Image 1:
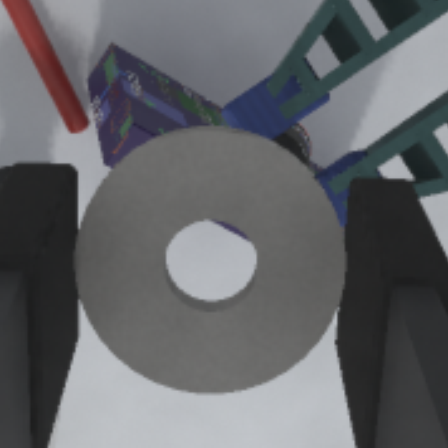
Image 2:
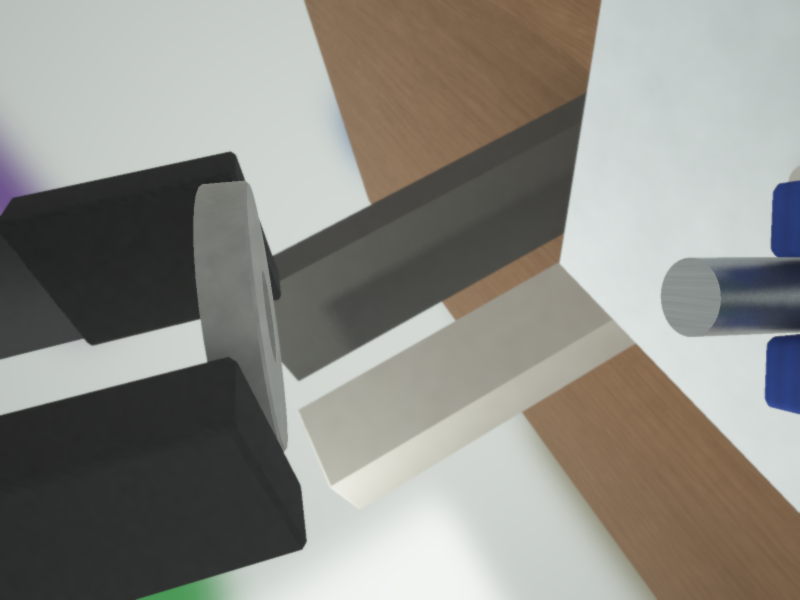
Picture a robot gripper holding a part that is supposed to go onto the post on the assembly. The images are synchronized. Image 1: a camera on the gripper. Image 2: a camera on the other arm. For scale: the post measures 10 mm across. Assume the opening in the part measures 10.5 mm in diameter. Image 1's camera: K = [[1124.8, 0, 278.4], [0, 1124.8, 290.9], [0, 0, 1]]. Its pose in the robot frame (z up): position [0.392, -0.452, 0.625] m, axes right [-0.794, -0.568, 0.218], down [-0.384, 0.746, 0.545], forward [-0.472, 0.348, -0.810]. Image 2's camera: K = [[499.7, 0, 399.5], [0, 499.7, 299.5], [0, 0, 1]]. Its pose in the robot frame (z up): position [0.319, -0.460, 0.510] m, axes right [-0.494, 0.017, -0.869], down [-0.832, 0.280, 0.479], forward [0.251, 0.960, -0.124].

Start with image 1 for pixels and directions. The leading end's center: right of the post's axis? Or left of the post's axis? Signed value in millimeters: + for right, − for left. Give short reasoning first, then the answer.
Leading end at (211, 256), post at (255, 189)
Gap along the axis ≈ 51.2 mm
Pushed straight on, it lands at (240, 208)
Its miss has a component of 14.8 px left
Scale that way ≈ 6.27 px/mm
Offset = 14.8 / 6.27 = 2.4 mm
=> -2.4

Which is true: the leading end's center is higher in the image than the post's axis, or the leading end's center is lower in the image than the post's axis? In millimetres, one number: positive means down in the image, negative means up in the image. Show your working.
Leading end at (211, 256), post at (255, 189)
Gap along the axis ≈ 51.2 mm
Pushed straight on, it lands at (240, 208)
Its miss has a component of 19.1 px down in the image
Scale that way ≈ 6.27 px/mm
Offset = 19.1 / 6.27 = 3.0 mm
=> 3.0

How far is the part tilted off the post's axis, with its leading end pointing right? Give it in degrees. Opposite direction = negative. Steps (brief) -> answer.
Leading end at (211, 256)
10 mm back along its center line: (210, 278)
If it were straight, that would be at (202, 271)
The difference has a component of 7.6 px right
At about 9.39 px/mm, that's 7.6 / 9.39 = 0.8 mm
Its rear end leans asin(0.8 / 10) = 5° that way, so its leading end points left
=> -5

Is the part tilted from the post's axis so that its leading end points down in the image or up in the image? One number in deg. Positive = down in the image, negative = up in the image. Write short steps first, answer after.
Leading end at (211, 256)
10 mm back along its center line: (210, 278)
If it were straight, that would be at (202, 271)
The difference has a component of 7.6 px down in the image
At about 9.28 px/mm, that's 7.6 / 9.28 = 0.8 mm
Its rear end leans asin(0.8 / 10) = 5° that way, so its leading end points up in the image
=> -5

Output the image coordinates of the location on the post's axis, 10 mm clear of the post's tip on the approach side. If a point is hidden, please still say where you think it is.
(251, 195)

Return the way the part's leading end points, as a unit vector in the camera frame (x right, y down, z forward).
[-0.05, -0.26, 0.96]

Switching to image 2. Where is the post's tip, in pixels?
(688, 297)

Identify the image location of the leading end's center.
(269, 316)

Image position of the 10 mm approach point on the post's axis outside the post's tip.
(616, 299)

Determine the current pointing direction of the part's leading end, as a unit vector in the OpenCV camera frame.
[0.97, -0.14, 0.20]

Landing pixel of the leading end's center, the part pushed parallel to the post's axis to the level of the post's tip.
(667, 305)

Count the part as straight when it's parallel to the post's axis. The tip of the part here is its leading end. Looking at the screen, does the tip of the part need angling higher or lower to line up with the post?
Lower

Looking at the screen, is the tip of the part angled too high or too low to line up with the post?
Too high
